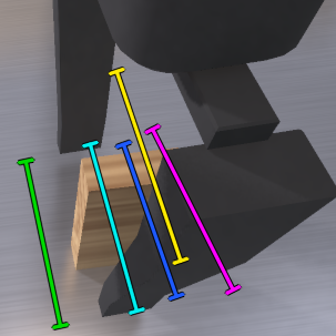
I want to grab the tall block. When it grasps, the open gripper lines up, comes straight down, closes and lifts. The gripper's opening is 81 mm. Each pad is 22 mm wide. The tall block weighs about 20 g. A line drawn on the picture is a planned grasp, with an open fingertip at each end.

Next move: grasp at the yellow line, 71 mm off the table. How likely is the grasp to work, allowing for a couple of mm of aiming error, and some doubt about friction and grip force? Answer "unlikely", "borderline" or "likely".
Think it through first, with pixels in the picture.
Open fingertips: (116, 71) and (180, 260)
Way in: clear.
Between the pads: nothing. They close 5 mm short of it.
Answer: unlikely
